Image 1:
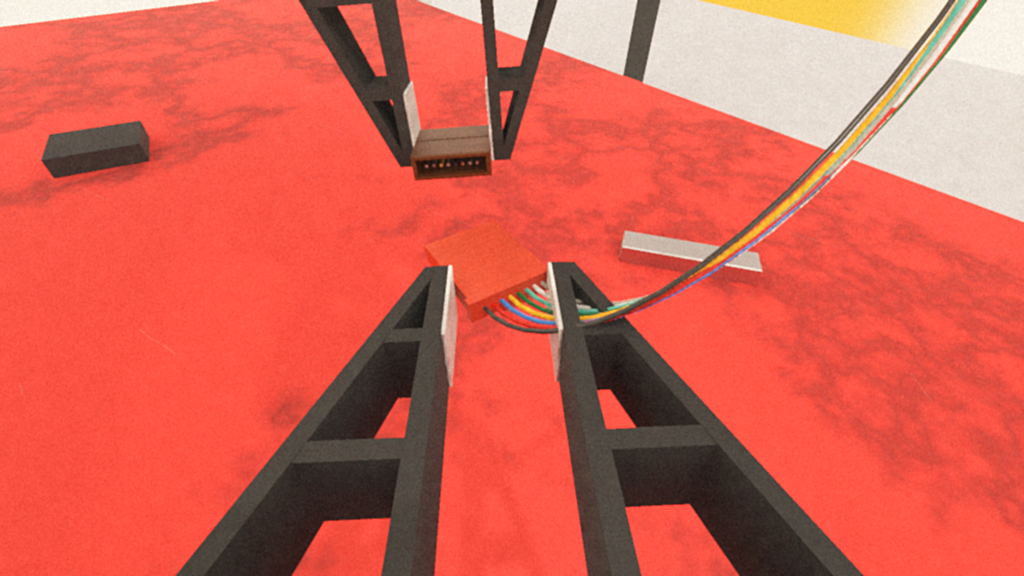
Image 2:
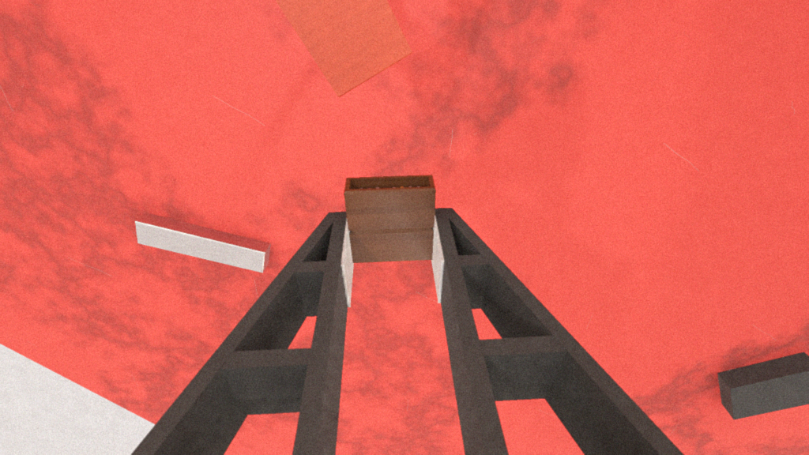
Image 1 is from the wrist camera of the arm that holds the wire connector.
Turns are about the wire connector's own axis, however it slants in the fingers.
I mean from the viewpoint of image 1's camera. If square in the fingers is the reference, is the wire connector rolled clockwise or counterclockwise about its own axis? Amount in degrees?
Counterclockwise, 4.1°

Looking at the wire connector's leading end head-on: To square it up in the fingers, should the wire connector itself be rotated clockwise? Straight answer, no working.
No
